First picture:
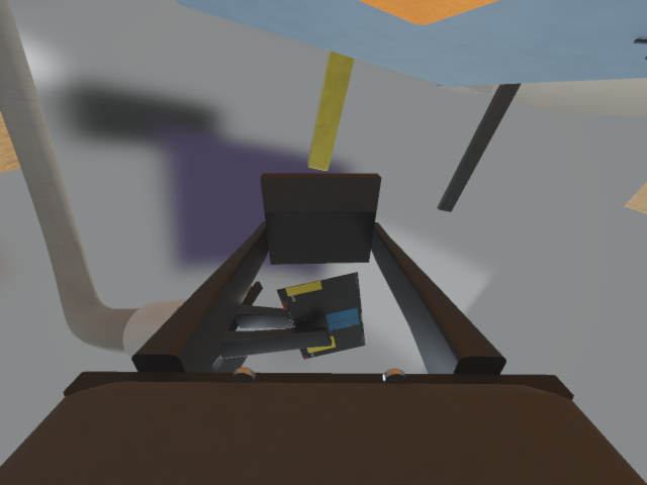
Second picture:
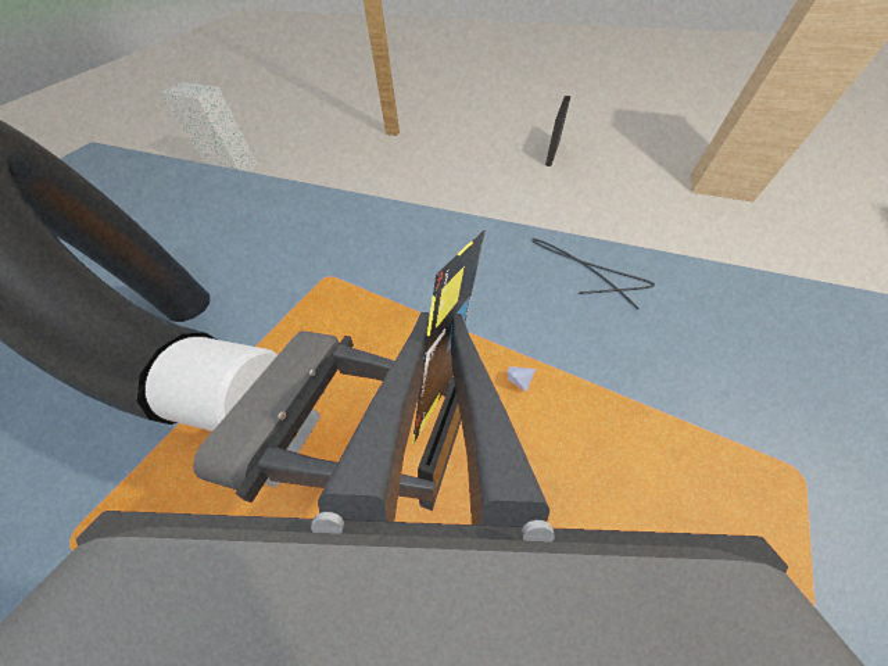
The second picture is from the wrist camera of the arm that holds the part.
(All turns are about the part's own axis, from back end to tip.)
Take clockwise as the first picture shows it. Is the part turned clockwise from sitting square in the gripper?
no
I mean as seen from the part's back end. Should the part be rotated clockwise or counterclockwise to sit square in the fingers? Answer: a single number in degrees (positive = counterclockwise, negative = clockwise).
21
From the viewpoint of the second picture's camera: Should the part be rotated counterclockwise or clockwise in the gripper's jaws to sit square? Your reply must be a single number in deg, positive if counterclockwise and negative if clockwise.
21
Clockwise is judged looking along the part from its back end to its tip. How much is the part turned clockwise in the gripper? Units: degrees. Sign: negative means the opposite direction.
21
